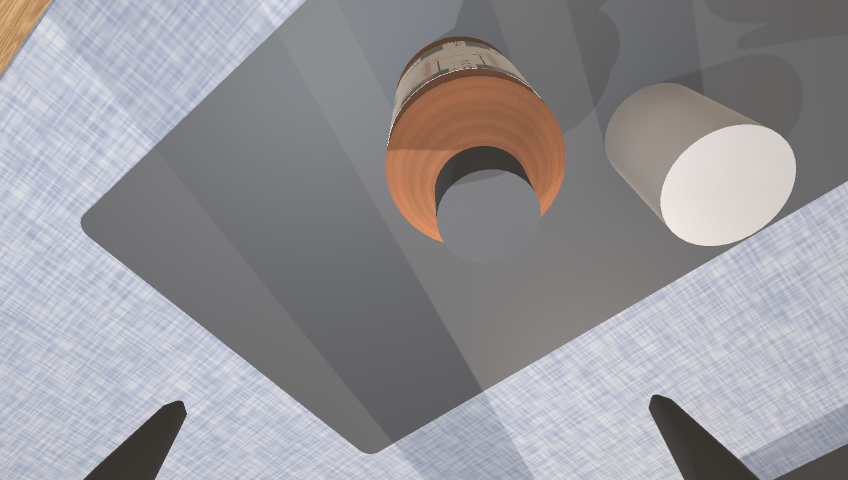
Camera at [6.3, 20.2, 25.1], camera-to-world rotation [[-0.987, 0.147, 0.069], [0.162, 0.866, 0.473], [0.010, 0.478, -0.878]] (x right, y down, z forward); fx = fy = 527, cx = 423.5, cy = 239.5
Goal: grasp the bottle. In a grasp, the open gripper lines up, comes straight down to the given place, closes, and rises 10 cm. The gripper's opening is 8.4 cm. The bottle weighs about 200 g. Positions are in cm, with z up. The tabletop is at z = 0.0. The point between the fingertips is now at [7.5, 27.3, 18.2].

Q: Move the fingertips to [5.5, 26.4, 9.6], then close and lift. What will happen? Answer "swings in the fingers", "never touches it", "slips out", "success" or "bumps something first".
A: success

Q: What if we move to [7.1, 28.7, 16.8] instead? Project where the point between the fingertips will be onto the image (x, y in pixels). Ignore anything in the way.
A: [445, 403]

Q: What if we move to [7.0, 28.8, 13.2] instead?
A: [443, 309]

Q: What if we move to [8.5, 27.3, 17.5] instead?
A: [364, 386]
